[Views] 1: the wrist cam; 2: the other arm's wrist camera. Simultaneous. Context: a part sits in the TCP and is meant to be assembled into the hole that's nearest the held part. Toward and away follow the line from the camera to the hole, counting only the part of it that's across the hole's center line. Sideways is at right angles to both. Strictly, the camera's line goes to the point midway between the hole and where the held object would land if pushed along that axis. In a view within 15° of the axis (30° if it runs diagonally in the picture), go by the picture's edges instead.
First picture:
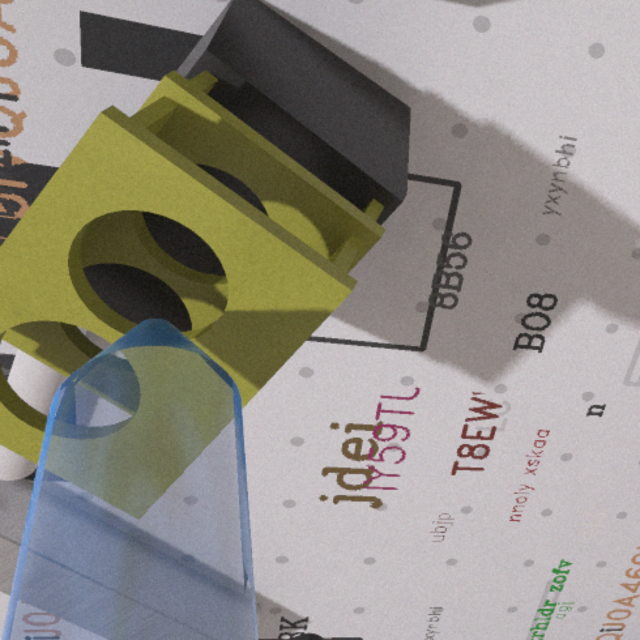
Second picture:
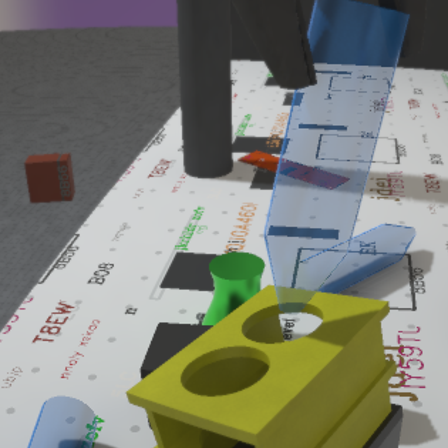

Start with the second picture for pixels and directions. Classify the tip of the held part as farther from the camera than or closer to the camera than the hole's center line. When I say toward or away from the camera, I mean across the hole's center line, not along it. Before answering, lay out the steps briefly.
The second picture: leading end at (289, 309), hole at (282, 321)
The first picture: leading end at (155, 333), hole at (149, 279)
Let g be the gap along the axis, d the offset away from the second picture's camera, and s the offset to the right in the second picture
s ≈ 3.1 mm
In the second picture it looks 3.4 mm out along the axis: 0.89 g + 0.46 d = 3.4
In the first picture it looks 6.8 mm out along the axis: 0.61 g - 0.57 d - 0.55 s = 6.8
Solving: g = 7.4 mm, d = -7.0 mm
So: closer
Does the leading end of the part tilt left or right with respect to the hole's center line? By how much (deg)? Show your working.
Leading end at (289, 309)
50 mm back along its center line: (325, 158)
If it were straight, that would be at (260, 156)
The difference has a component of 63.3 px right
At about 3.45 px/mm, that's 63.3 / 3.45 = 18.3 mm
Its back end leans asin(18.3 / 50) = 21° that way, so its leading end points left
So: 21° left
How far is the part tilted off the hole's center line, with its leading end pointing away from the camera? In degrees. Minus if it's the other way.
3
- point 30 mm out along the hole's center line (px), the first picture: (57, 371)
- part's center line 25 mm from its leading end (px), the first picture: (149, 420)
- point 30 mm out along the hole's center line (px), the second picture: (265, 237)
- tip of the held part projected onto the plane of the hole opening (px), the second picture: (293, 329)
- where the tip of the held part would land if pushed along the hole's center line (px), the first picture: (173, 313)
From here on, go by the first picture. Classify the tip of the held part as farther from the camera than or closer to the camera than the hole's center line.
farther
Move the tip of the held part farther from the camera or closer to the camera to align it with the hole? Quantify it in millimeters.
3.1 mm closer
